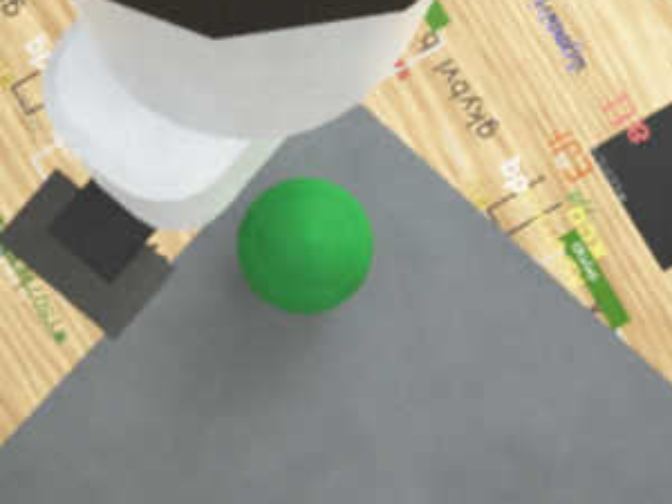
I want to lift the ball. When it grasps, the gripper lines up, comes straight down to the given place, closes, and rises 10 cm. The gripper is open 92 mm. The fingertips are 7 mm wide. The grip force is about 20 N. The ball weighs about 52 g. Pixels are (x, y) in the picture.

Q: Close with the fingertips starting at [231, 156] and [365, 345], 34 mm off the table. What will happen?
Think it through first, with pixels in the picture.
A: Way in: clear.
The fingers overlap it by 21 mm from their tips.
Width at the pads: 52 mm
Once gripped, the pads press on it about 10° from head-on.
Weight: about 52 g
Center of mass: [304, 246], 4 mm horizontally from the middle of where it's gripped
The pads can hold that.
Answer: It's held firmly, and lifts cleanly.
